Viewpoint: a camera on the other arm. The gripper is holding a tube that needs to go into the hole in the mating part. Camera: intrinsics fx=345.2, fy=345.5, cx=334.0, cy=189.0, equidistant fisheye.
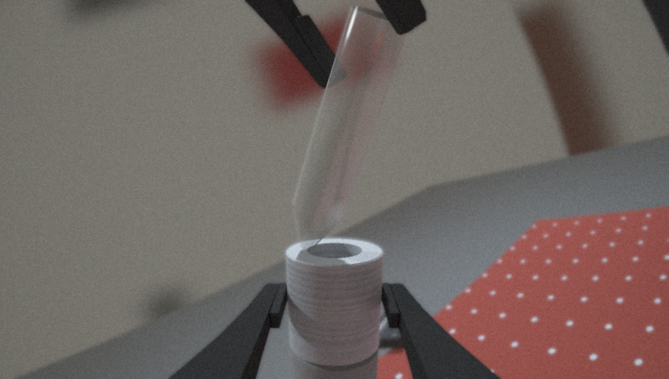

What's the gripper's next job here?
Swing the tube's tail end 16 degrees to the left and 20 degrees away from the viewer, pivoting on its tip. Shift the tube 7.5 mm to the right. Then guide it straight in.
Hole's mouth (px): (334, 249)
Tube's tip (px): (306, 246)
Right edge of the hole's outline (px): (362, 249)
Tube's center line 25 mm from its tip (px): (333, 161)
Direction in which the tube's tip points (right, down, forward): [-0.29, 0.87, 0.41]
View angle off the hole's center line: 74 degrees
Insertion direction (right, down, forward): [0.00, 0.99, 0.10]
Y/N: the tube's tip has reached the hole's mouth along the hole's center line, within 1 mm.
Yes
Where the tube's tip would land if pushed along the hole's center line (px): (306, 249)
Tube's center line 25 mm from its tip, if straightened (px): (305, 151)
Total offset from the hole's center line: 7.5 mm
